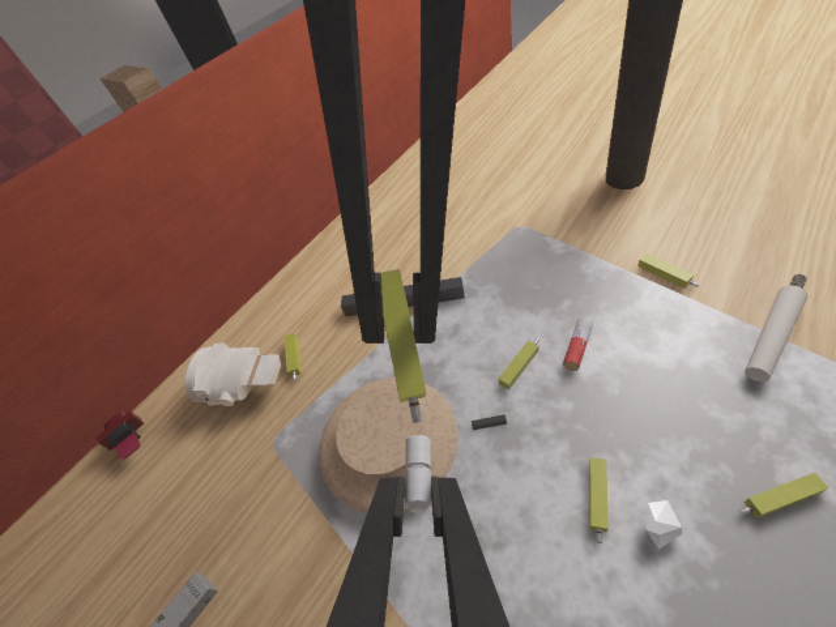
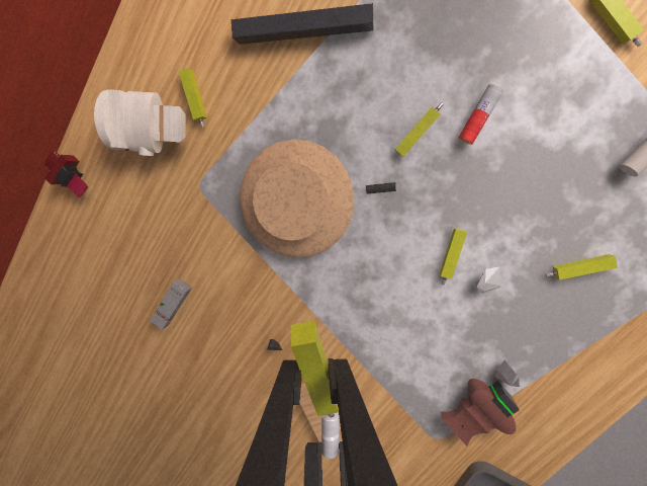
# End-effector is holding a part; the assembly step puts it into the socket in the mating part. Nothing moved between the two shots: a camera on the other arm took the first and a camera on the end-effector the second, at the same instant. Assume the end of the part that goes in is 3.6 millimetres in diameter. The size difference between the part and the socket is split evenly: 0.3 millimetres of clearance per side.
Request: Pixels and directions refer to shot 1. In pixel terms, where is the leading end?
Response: [417, 422]
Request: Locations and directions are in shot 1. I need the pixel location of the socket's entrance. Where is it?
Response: [418, 439]
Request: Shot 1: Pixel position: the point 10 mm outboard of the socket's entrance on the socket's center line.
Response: [418, 413]
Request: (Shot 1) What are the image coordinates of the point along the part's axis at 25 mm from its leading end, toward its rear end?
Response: [403, 354]
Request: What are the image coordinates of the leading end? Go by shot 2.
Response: [330, 413]
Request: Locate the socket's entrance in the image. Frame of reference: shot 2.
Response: [330, 414]
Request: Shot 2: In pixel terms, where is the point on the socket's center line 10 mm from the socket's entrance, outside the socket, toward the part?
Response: [330, 396]
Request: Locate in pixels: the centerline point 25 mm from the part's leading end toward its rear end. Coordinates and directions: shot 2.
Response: [319, 382]
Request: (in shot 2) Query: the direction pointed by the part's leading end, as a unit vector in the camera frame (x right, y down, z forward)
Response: [0.20, 0.81, 0.55]
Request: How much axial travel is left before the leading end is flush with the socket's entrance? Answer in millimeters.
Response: 4.6 mm
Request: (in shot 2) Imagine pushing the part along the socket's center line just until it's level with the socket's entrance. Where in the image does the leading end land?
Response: [330, 421]
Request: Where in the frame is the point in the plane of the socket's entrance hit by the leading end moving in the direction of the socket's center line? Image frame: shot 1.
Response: [417, 434]
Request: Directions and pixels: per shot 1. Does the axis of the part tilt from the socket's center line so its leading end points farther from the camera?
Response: Yes
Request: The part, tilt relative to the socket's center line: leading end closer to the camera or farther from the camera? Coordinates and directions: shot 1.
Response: Farther
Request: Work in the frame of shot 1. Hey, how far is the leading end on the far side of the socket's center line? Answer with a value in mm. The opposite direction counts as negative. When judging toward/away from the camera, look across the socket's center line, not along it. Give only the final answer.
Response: -4.8
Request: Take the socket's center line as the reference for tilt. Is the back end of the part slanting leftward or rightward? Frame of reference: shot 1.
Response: It slants leftward.
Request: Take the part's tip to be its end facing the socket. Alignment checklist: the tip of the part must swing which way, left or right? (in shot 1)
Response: left
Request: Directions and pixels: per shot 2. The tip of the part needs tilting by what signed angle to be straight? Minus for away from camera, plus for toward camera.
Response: +20.9°
